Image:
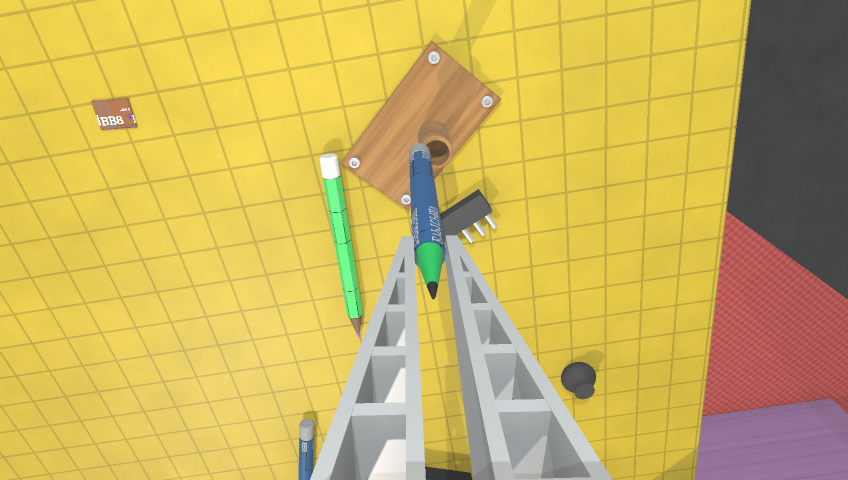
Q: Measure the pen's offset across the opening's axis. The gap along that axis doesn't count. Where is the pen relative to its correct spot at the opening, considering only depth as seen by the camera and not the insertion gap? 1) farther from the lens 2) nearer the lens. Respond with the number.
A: 2
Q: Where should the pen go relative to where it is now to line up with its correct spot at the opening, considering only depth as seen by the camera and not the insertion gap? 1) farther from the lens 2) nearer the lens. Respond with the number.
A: 1
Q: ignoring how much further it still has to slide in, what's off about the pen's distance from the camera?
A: it's too close
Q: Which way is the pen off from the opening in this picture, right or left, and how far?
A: Left, 8.1 mm
